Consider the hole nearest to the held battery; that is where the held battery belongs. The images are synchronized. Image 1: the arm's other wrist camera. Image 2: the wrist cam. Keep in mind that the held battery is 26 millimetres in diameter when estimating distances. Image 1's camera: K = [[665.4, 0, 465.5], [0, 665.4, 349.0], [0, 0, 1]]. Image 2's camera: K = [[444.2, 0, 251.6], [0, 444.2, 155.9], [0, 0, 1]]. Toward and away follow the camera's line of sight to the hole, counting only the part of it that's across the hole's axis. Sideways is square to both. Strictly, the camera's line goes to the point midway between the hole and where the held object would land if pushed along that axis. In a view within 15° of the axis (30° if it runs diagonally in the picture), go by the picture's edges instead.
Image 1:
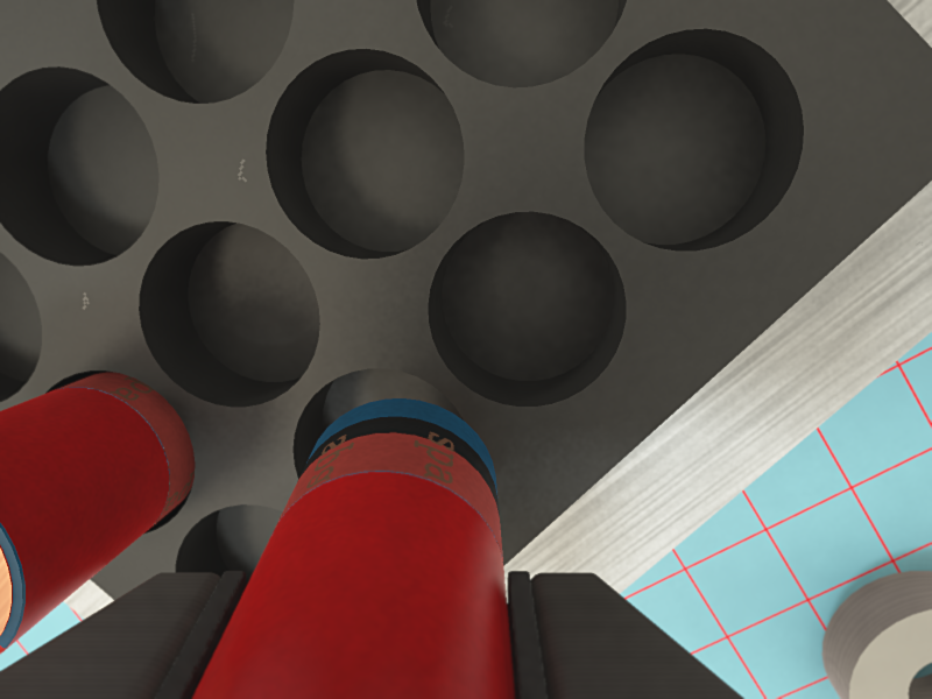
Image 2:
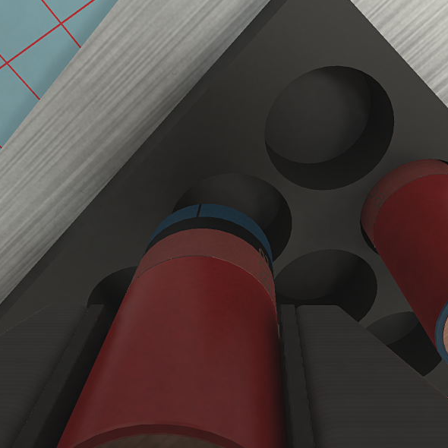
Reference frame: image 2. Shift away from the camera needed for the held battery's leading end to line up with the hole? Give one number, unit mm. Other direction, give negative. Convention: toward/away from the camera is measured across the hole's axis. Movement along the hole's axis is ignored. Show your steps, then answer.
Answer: Image 2: tip at (209, 260), hole at (231, 228)
Image 1: tip at (401, 484), hole at (382, 457)
Let g be the gap along the axis, d the offset away from image 2's camera, and s the offset to the right in image 2
s ≈ -5.2 mm
In image 2 it looks 6.0 mm out along the axis: 0.54 g + 0.84 d + 0.04 s = 6.0
In image 1 it looks 1.8 mm out along the axis: 0.42 g - 0.77 d + 0.48 s = 1.8
Solving: g = 10.9 mm, d = 0.4 mm
Answer: -0.4

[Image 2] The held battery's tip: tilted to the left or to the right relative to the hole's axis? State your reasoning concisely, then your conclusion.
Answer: Tip at (209, 260)
30 mm back along its center line: (190, 370)
If it were straight, that would be at (212, 385)
The difference has a component of 20.4 px to the left
At about 6.95 px/mm, that's 20.4 / 6.95 = 2.9 mm
Its rear end leans asin(2.9 / 30) = 6° that way, so its tip points to the right
Answer: right

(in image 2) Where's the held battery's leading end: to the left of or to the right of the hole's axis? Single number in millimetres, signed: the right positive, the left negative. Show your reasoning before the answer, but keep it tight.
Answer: Tip at (209, 260), hole at (231, 228)
Gap along the axis ≈ 10.8 mm
Pushed straight in, it lands at (209, 231)
Its miss has a component of 22.6 px to the left
Scale that way ≈ 4.35 px/mm
Offset = 22.6 / 4.35 = 5.2 mm
Answer: -5.2

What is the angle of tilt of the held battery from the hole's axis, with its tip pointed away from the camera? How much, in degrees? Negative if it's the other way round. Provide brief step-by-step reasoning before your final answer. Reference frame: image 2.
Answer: Tip at (209, 260)
30 mm back along its center line: (190, 370)
If it were straight, that would be at (212, 385)
The difference has a component of 14.8 px nearer to the camera
At about 4.95 px/mm, that's 14.8 / 4.95 = 3.0 mm
Its rear end leans asin(3.0 / 30) = 6° that way, so its tip points further from the camera
Answer: 6

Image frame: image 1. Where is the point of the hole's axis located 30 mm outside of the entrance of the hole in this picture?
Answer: (321, 558)

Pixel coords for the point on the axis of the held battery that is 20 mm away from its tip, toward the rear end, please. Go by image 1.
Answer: (384, 577)

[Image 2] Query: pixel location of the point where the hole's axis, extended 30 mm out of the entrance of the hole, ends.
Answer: (241, 325)

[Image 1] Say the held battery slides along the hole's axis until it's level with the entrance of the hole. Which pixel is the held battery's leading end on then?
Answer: (415, 455)
